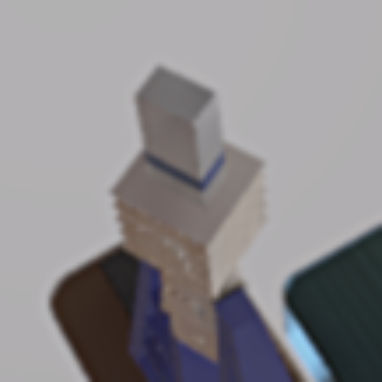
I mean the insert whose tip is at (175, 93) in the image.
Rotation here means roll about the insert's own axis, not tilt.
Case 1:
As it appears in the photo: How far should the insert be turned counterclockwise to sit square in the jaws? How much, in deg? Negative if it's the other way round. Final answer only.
-26

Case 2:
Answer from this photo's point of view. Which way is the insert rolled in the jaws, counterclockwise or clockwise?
Counterclockwise

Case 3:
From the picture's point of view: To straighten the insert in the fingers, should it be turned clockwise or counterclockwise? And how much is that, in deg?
26 degrees clockwise
